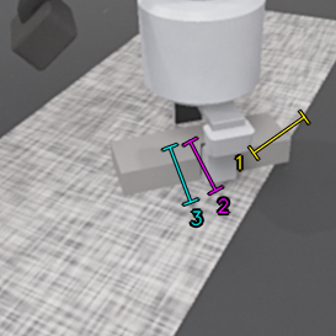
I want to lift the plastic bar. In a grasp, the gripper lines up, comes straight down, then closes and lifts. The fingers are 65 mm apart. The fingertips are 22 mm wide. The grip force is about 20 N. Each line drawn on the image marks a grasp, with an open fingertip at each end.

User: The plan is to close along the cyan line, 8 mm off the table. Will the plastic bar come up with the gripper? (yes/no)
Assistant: no
